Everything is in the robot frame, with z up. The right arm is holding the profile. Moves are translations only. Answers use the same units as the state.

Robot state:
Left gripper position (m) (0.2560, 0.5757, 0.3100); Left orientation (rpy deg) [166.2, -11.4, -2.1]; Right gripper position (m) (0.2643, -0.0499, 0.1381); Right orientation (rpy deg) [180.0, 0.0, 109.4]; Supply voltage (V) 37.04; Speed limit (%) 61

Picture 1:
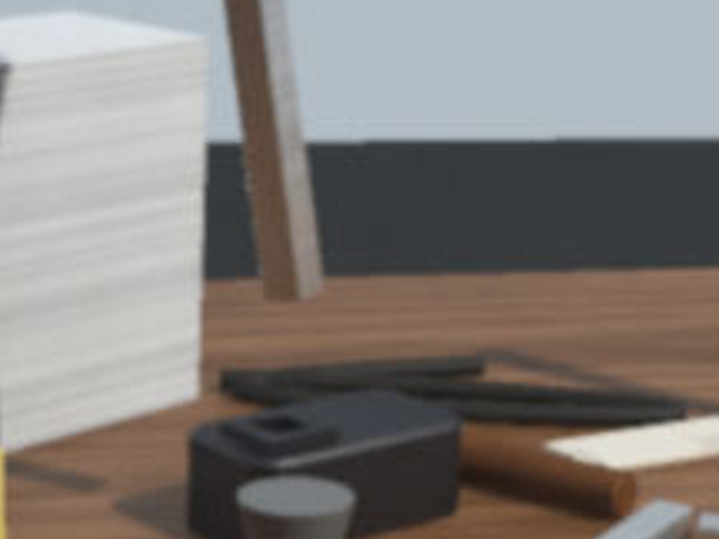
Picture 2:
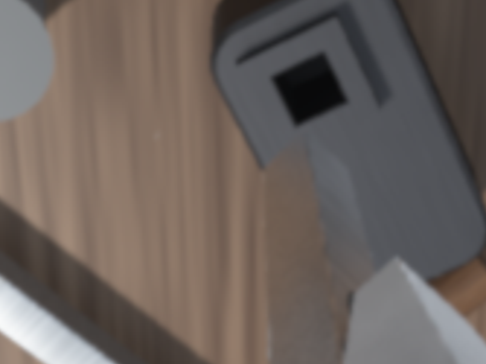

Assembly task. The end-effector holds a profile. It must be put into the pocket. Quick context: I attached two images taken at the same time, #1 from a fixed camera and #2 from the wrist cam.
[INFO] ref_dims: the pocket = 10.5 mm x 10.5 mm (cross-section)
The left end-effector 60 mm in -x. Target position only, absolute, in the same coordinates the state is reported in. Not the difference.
(0.1960, 0.5757, 0.3100)
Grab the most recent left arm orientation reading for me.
[166.2, -11.4, -2.1]
